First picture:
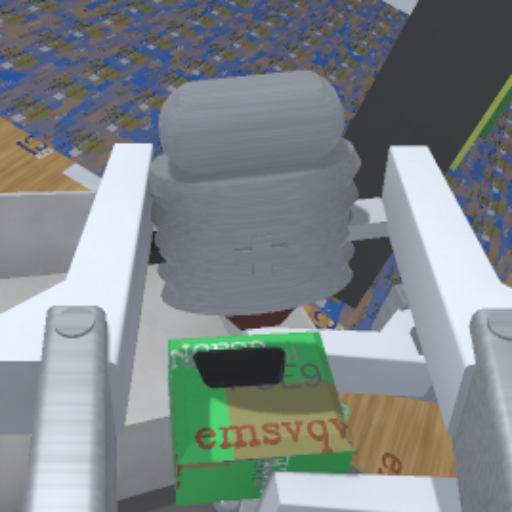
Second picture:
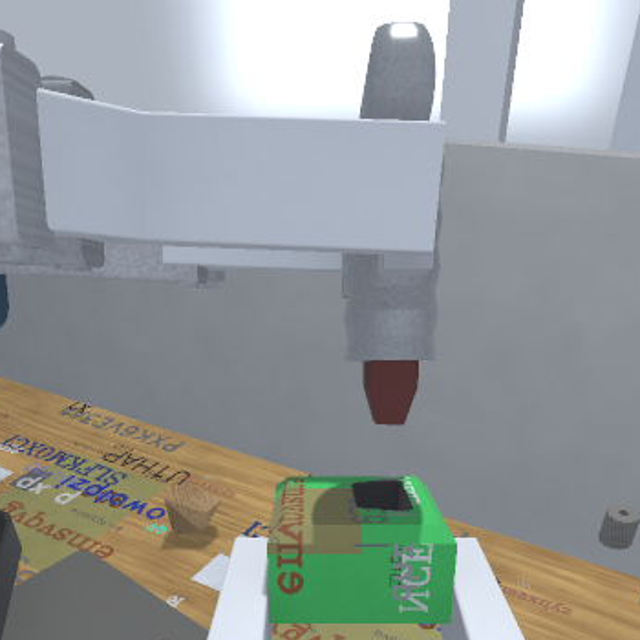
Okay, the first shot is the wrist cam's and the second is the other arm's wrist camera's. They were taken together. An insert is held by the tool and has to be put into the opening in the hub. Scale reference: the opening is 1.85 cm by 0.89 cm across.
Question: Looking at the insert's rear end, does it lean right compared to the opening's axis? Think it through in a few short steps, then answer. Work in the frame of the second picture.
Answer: Tip at (387, 422)
50 mm back along its center line: (393, 70)
If it were straight, that would be at (404, 56)
The difference has a component of 9.9 px left
At about 7.12 px/mm, that's 9.9 / 7.12 = 1.4 mm
Its rear end leans asin(1.4 / 50) = 2° that way, so its tip points right
Answer: No
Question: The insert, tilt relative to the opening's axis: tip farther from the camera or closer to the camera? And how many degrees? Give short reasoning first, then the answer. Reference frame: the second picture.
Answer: If it were straight, the insert would be seen about 79° from end-on
It's seen about 86° from end-on
Its rear end leans 86 - 79 = 7° farther from the camera, so its tip points closer to the camera
Answer: 7 deg closer
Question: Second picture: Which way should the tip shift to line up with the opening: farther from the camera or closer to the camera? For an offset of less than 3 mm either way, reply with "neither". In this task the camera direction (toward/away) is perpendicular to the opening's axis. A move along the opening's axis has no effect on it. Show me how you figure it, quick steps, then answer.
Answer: The second picture: tip at (387, 422), opening at (380, 494)
The first picture: tip at (258, 319), opening at (241, 367)
Let g be the gap along the axis, d the offset away from the second picture's camera, and s the offset to the right in the second picture
s ≈ 0.8 mm
In the second picture it looks 11.9 mm out along the axis: 0.96 g + 0.29 d = 11.9
In the first picture it looks 2.2 mm across the axis (right is positive): -0.99 d - 0.12 s = 2.2
Solving: g = 13.1 mm, d = -2.3 mm
Answer: neither
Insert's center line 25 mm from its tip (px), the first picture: (255, 221)
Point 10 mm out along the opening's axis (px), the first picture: (245, 333)
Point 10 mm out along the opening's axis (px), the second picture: (382, 438)
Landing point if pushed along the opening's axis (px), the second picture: (384, 498)
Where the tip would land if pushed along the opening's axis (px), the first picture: (253, 364)
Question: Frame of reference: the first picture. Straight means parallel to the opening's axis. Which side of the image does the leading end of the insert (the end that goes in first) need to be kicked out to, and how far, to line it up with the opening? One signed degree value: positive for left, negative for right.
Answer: 6°
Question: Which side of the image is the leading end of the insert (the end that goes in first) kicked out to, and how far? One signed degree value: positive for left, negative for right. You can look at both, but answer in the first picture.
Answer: -6°
